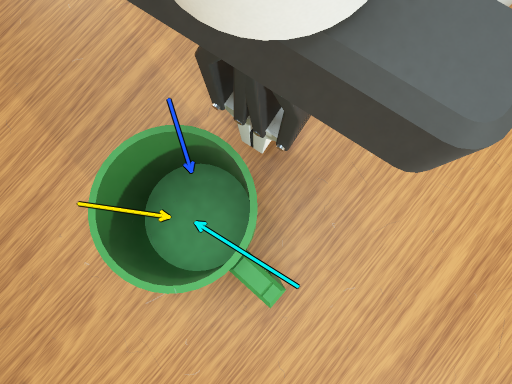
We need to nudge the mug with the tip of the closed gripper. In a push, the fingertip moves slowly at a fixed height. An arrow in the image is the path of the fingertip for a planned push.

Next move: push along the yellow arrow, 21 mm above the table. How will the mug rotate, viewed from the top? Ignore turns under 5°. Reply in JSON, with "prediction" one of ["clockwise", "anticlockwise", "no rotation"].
{"prediction": "no rotation"}
